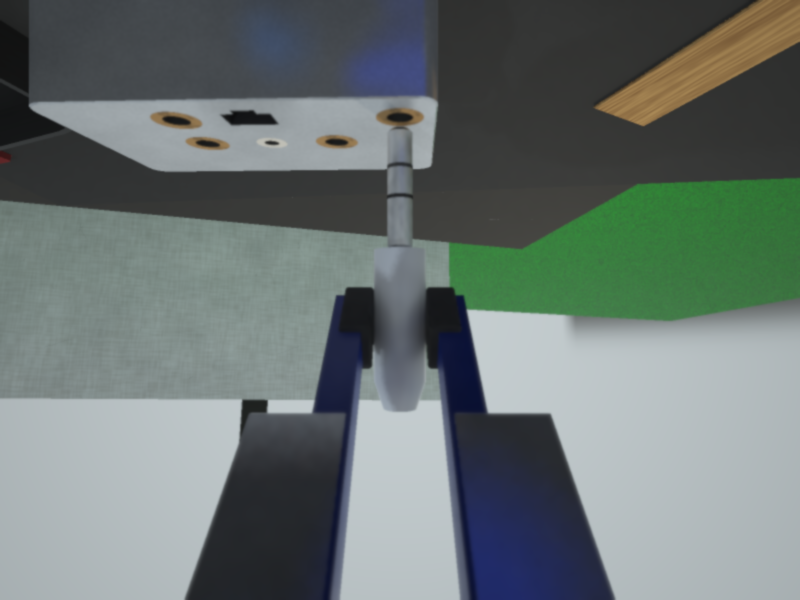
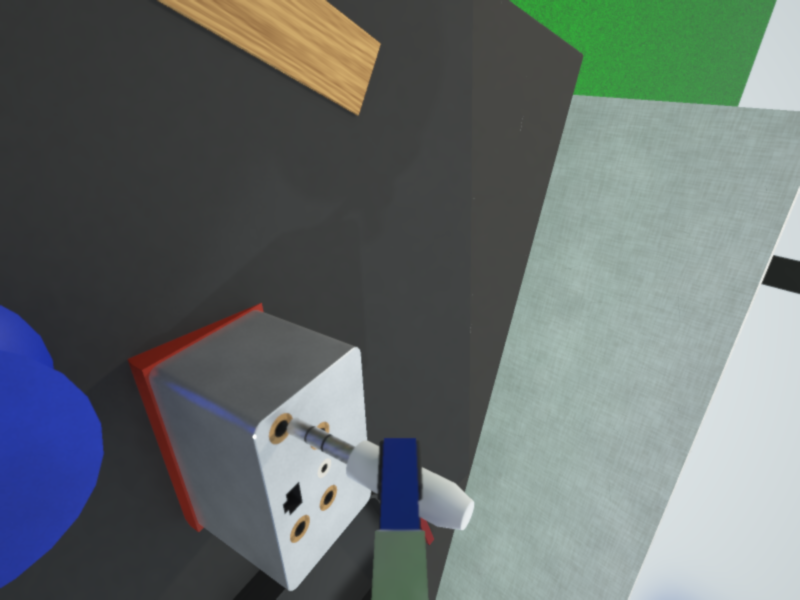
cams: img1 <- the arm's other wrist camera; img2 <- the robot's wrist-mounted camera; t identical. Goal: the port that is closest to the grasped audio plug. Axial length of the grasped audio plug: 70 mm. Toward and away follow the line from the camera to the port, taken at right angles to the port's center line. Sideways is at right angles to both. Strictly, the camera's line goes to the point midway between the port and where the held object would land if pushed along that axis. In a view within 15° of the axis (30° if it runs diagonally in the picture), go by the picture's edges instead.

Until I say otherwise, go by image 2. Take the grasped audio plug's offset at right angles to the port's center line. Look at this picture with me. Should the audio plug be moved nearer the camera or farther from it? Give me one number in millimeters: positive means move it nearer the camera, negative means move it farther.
+2.0 mm
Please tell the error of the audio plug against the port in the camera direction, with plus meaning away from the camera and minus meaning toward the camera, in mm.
+2.0 mm
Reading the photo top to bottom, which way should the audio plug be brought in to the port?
Toward the bottom
